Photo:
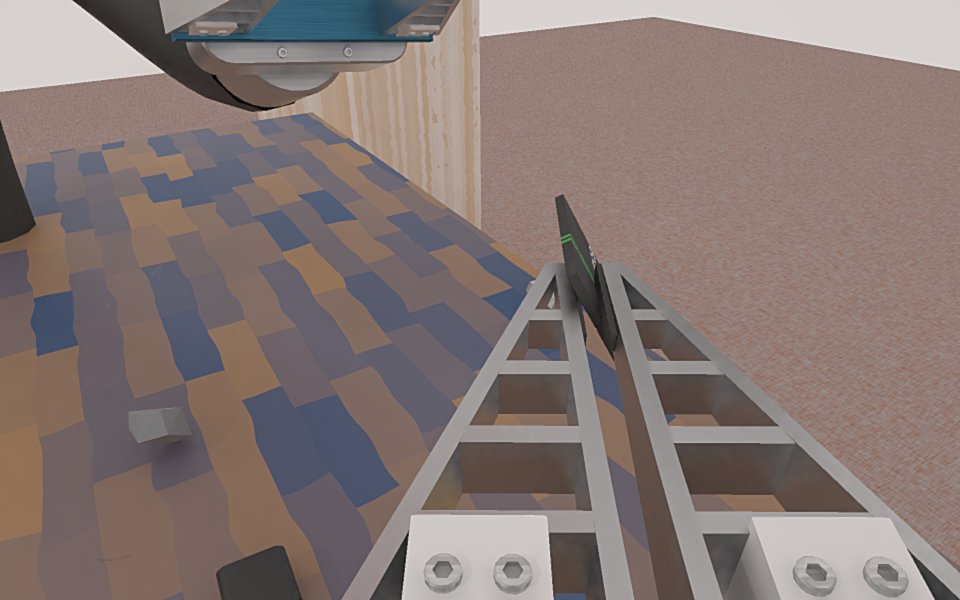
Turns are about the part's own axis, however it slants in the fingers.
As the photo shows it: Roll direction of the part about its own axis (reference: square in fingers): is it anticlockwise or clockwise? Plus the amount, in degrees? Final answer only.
28° anticlockwise
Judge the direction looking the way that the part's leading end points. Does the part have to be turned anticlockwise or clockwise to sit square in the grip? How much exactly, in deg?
28° clockwise
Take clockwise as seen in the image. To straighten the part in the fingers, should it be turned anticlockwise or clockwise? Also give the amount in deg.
28° clockwise
